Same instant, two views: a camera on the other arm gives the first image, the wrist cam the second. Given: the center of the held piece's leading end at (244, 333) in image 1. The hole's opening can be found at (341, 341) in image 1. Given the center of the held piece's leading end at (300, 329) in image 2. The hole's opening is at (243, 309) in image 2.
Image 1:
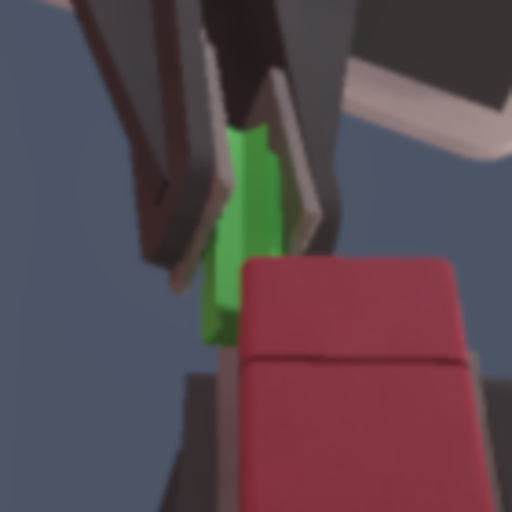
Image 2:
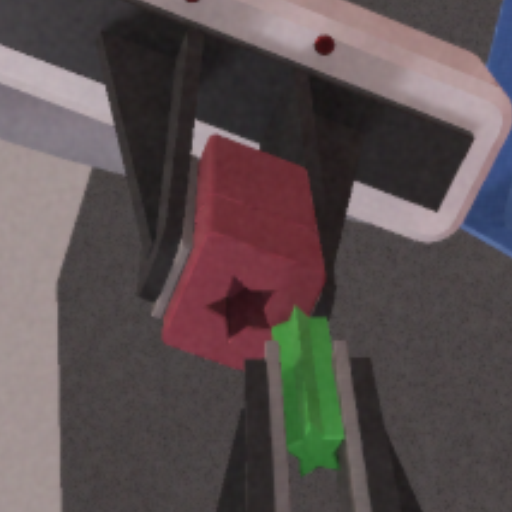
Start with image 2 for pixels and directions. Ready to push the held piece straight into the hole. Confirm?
Not yet. Roll the held piece 2° counterclockwise, as seen from its rear end. Move the held piece 8 mm left and 4 mm closer to the camera. Then slide it straight in.
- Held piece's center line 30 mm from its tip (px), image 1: (243, 159)
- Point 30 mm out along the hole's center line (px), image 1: (328, 166)
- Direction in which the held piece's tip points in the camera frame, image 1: [-0.01, 0.54, -0.84]
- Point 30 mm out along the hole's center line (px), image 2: (246, 421)
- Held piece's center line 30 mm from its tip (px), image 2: (314, 444)
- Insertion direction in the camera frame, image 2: [-0.01, -0.39, 0.92]
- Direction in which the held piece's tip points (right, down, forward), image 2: [-0.01, -0.39, 0.92]
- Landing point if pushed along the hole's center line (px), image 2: (300, 327)
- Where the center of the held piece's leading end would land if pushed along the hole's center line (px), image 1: (244, 336)
